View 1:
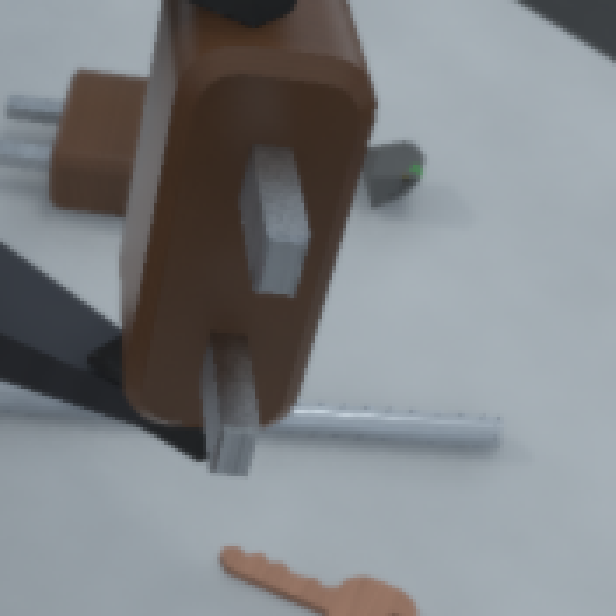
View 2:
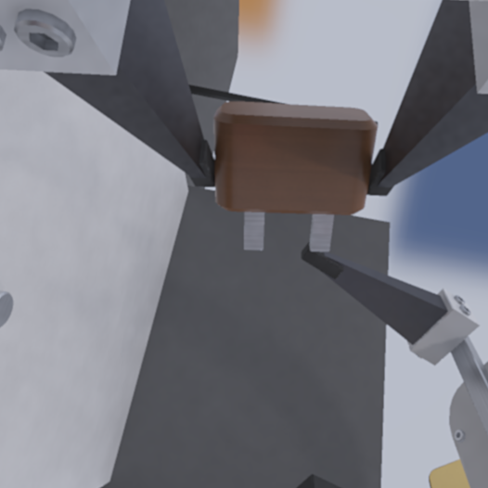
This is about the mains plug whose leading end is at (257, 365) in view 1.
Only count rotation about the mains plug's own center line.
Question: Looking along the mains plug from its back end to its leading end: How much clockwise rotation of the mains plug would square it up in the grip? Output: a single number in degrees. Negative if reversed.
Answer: 5
